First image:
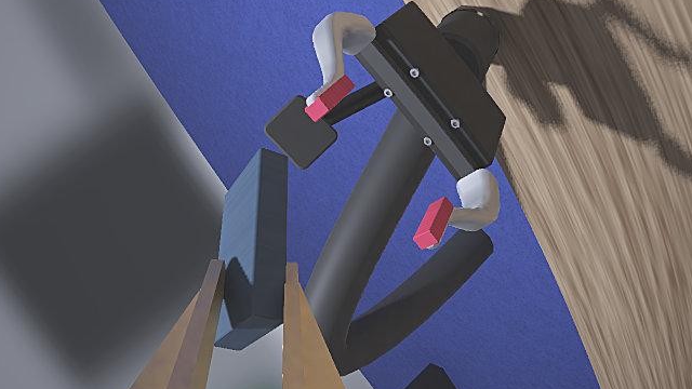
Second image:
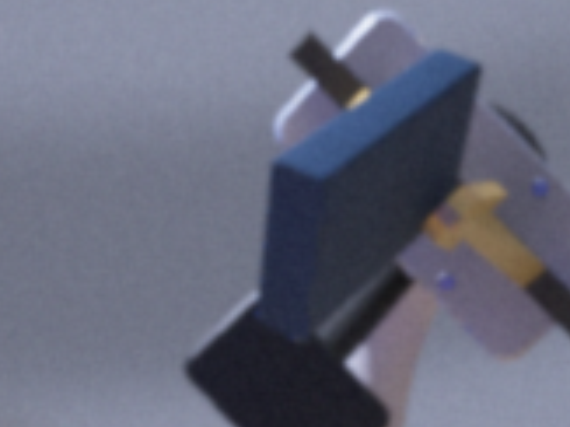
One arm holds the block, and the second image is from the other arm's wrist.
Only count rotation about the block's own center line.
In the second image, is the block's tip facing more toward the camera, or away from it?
Toward

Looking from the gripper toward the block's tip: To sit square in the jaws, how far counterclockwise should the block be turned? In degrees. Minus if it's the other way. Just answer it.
26
